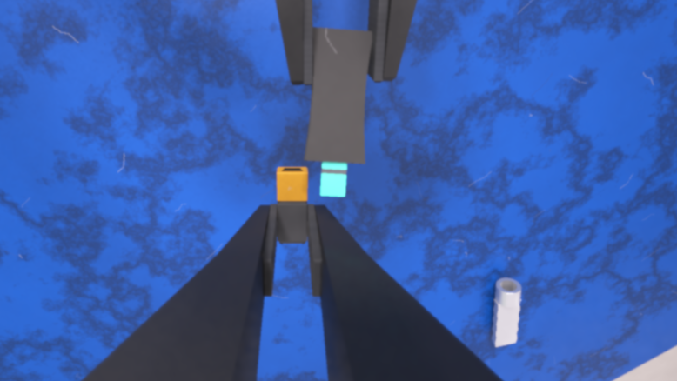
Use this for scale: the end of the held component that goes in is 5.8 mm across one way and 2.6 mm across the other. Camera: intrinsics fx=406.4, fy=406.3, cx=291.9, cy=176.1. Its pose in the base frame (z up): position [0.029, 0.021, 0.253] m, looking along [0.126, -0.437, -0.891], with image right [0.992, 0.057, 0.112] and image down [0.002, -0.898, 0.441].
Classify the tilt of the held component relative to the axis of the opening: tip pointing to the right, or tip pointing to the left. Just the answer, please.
left

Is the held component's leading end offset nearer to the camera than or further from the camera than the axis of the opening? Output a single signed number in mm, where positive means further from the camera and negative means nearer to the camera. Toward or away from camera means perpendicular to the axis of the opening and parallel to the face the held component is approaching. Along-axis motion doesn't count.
-26.2

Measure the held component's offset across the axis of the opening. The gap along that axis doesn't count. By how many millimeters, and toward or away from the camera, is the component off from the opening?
26.2 mm toward the camera.

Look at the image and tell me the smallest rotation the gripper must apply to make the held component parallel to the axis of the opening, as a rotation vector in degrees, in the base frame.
[16, 1, 5]

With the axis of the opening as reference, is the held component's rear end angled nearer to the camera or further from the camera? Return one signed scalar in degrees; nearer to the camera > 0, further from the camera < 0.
-17

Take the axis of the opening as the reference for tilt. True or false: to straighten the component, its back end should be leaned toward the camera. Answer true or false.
true

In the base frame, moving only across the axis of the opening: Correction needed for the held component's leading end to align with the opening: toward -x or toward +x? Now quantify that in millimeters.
6.1 mm -x

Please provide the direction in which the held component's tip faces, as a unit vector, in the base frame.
[-0.05, -0.91, 0.40]

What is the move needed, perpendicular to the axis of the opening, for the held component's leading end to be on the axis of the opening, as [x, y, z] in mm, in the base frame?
[-6.1, -3.8, -27.3]
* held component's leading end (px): (331, 195)
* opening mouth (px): (292, 169)
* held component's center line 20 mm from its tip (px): (336, 110)
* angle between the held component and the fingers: 26°
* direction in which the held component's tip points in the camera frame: [-0.06, 1.00, 0.03]
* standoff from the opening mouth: 2.1 mm
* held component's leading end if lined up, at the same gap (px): (292, 162)
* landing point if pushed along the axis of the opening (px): (331, 203)
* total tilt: 17°
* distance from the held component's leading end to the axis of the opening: 28.2 mm
